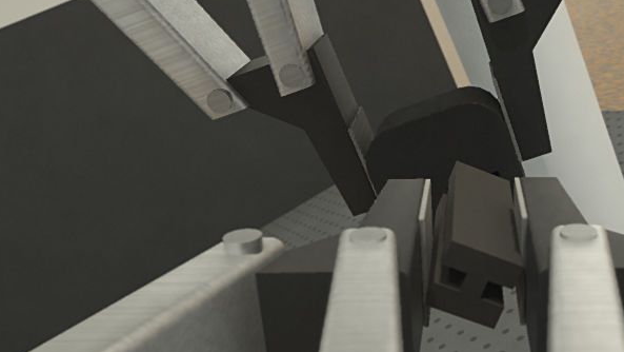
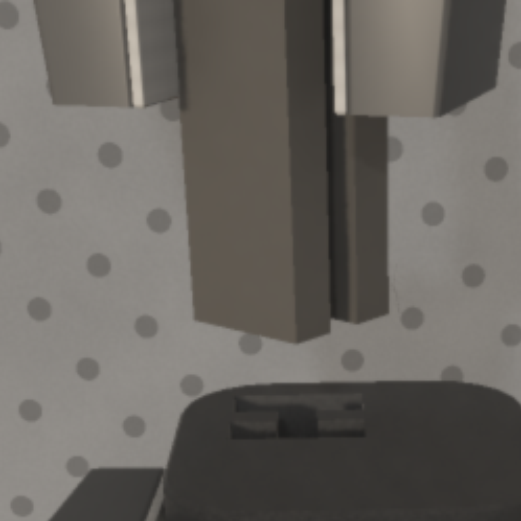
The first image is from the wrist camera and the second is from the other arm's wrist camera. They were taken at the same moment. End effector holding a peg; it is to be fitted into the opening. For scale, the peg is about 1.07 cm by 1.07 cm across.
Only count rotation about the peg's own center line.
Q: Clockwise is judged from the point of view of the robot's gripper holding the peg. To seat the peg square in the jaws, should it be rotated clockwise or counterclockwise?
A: Counterclockwise
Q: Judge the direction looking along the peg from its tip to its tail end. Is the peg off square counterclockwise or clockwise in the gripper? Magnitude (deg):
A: Counterclockwise, 23°
